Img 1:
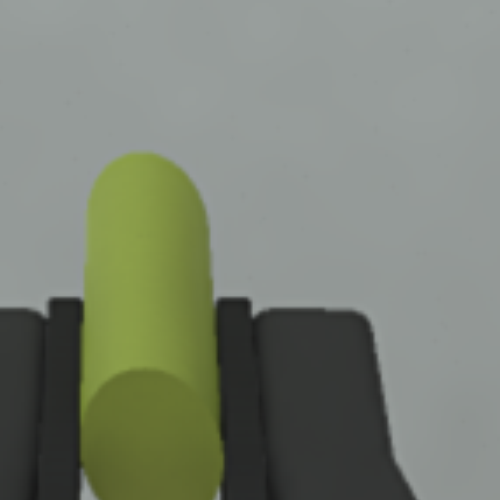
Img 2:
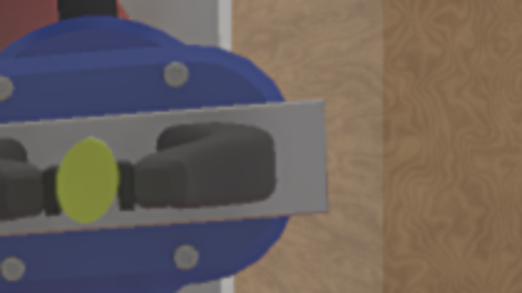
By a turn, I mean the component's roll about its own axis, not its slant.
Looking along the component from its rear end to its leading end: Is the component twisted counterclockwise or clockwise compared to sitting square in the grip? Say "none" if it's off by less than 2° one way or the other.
Counterclockwise

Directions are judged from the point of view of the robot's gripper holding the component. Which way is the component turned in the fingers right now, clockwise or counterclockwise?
Counterclockwise

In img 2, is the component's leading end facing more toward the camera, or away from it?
Toward

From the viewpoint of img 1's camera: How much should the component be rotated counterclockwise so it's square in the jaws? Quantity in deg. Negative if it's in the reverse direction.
-10
